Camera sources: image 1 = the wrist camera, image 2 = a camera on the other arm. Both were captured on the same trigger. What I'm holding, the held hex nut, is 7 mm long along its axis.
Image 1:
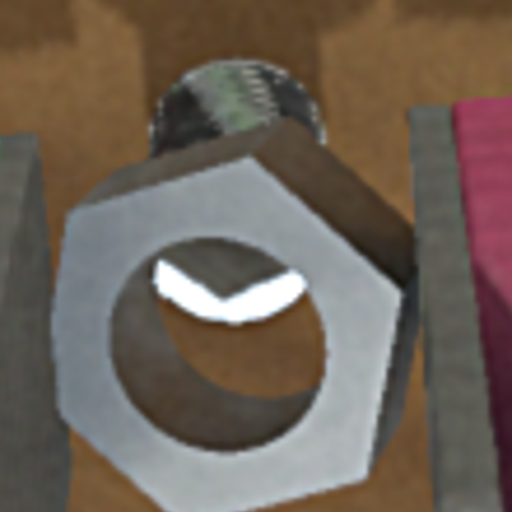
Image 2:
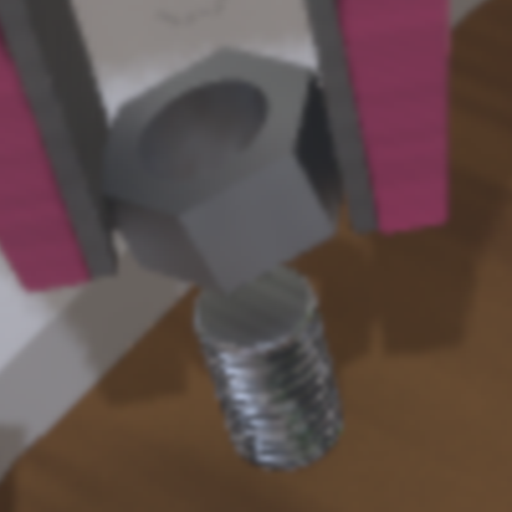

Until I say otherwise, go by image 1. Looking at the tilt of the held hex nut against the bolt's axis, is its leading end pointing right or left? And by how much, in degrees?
right, 13°

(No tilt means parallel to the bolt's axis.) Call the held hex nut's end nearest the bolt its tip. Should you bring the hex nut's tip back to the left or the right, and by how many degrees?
The left, 13°

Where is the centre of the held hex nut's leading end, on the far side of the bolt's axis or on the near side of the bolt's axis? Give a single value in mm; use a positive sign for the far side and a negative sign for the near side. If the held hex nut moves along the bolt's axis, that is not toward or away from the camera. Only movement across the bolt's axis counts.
-0.4

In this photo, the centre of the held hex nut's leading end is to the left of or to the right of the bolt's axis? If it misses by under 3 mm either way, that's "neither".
neither

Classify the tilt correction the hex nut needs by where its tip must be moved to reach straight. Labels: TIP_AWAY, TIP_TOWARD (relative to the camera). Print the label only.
TIP_TOWARD

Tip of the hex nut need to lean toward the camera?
Yes
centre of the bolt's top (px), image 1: (233, 235)
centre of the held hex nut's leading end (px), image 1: (260, 294)
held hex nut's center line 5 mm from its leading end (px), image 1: (228, 332)
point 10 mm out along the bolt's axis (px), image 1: (229, 323)
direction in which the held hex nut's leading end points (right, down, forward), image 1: [0.24, -0.32, 0.92]
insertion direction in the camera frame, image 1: [0.02, -0.39, 0.92]
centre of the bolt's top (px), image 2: (253, 304)
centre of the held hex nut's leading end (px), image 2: (249, 211)
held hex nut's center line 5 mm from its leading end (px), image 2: (215, 150)
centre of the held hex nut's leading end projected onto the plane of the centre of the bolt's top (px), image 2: (272, 298)
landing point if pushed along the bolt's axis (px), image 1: (262, 227)

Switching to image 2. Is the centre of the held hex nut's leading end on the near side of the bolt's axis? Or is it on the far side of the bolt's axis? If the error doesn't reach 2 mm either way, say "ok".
ok
